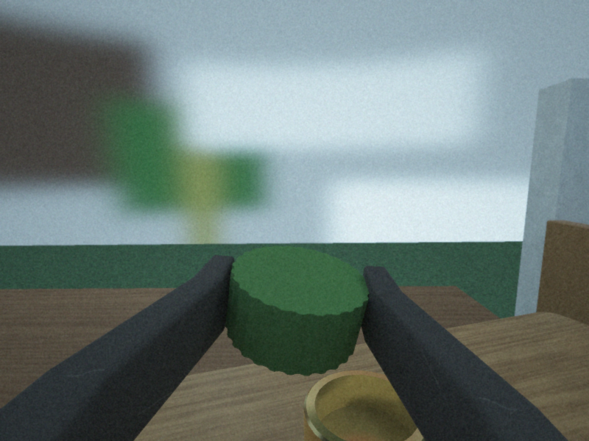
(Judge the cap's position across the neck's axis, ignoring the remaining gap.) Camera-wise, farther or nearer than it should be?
Farther
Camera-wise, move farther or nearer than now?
Nearer
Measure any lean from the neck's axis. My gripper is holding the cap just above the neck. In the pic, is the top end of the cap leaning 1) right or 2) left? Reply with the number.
1
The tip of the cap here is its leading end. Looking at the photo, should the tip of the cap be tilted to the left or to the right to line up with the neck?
To the right.
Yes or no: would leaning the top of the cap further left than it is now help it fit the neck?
yes
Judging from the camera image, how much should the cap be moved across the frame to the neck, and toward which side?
29.4 mm toward the right
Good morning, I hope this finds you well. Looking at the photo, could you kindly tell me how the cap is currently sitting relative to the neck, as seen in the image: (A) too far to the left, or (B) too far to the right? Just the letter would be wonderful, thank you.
A
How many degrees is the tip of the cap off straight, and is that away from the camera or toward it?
9.1°, away from the camera
